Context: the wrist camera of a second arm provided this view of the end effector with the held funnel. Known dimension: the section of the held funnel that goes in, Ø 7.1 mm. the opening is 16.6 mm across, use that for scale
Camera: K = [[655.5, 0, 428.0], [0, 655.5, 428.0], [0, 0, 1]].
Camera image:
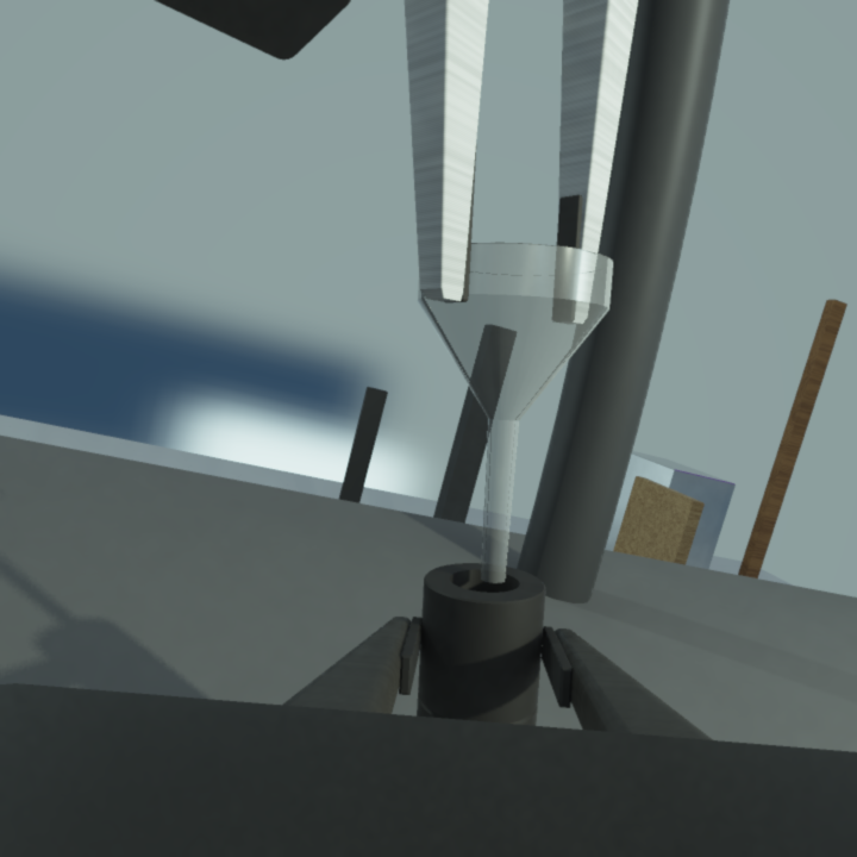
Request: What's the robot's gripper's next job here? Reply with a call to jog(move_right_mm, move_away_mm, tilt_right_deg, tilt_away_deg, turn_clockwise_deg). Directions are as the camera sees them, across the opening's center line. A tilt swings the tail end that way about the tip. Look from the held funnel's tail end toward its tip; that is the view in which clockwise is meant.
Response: jog(-1.9, -1.2, 0, 0, 0)
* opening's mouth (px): [484, 580]
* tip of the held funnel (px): [492, 579]
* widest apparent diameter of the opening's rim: 71 px
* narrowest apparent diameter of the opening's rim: 22 px
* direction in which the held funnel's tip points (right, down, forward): [-0.06, 0.99, 0.09]
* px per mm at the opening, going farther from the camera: 1.3
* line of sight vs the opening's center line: 72 deg
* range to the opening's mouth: 15.9 cm
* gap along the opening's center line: 0.000 m
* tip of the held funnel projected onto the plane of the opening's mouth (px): [492, 579]
